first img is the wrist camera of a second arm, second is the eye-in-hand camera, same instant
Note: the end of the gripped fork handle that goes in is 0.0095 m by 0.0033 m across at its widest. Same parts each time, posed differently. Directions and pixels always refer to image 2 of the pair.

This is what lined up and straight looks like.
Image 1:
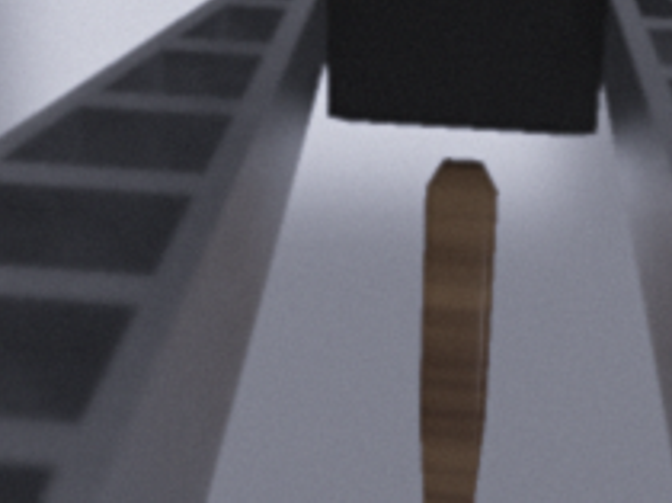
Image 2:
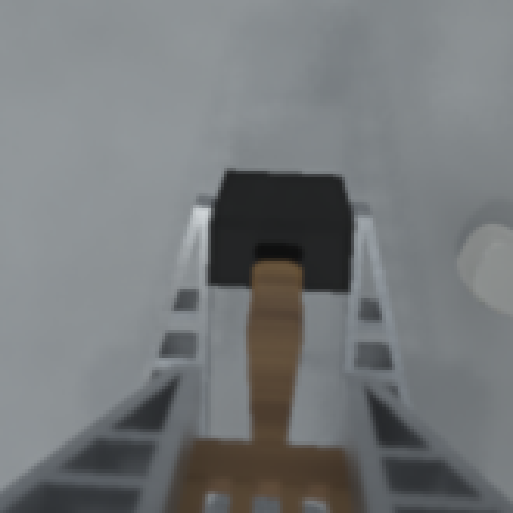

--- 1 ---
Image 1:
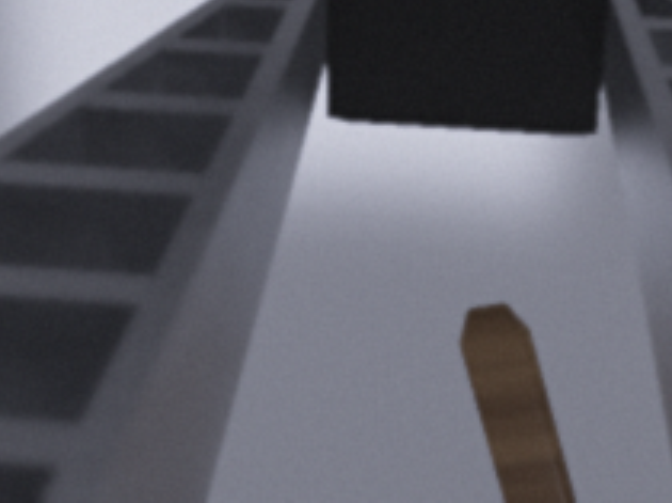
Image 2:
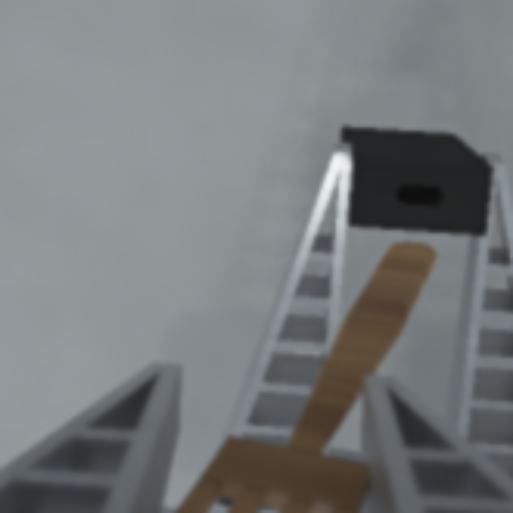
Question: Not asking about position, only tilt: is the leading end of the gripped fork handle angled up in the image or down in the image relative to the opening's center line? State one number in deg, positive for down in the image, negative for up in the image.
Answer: -4
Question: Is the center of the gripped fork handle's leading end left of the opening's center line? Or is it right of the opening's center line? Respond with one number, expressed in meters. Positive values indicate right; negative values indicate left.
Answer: -0.0042
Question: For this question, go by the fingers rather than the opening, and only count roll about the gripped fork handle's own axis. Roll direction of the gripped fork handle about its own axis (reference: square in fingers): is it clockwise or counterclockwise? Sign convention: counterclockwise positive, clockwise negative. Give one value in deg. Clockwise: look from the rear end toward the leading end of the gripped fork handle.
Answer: 1
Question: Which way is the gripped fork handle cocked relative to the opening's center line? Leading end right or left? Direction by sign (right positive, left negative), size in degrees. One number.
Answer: 16
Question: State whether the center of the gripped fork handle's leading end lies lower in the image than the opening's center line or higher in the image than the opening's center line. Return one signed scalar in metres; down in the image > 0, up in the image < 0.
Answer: 0.0048
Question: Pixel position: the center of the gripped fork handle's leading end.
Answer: (416,247)
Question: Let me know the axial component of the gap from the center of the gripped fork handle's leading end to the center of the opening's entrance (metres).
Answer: 0.0285 m
